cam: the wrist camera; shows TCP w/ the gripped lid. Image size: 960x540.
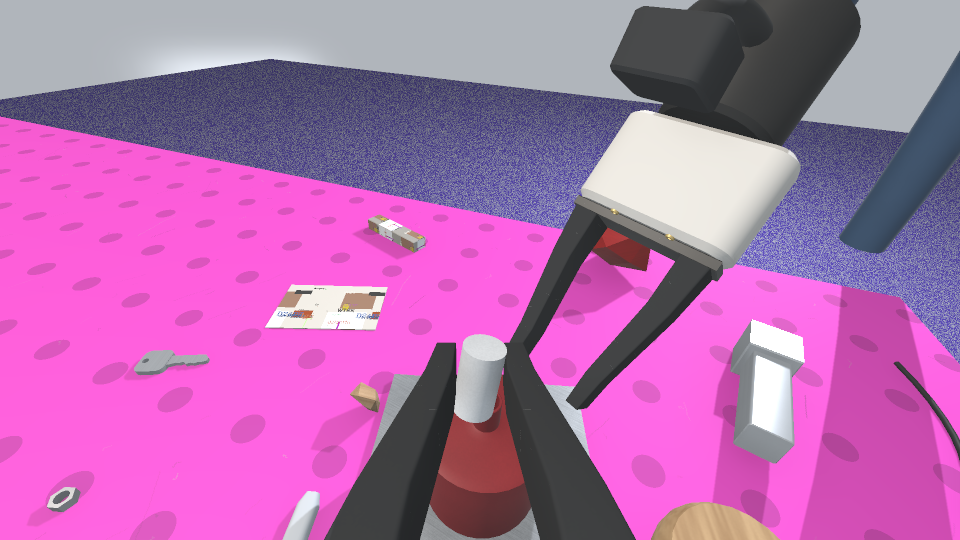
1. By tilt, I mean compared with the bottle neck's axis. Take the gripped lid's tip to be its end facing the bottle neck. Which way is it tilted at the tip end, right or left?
left

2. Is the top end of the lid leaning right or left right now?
Right

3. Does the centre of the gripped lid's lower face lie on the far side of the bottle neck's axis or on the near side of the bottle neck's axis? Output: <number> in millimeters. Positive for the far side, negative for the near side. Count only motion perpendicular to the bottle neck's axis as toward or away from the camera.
-11.1

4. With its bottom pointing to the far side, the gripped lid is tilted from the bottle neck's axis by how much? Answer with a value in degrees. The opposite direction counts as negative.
-13

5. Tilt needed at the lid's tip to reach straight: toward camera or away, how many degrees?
Away, 13°

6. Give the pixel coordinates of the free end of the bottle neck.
(488, 400)

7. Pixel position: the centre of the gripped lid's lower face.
(472, 407)

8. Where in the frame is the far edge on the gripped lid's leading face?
(473, 393)

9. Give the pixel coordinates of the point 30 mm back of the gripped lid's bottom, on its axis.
(484, 347)

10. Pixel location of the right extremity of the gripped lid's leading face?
(493, 410)

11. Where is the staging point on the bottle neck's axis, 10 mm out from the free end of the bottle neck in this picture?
(489, 386)

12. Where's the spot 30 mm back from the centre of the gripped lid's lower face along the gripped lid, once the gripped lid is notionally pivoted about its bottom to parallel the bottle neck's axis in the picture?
(475, 358)

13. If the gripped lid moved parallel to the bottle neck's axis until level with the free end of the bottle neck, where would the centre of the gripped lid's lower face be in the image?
(471, 421)

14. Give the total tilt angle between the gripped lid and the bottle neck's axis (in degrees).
14°
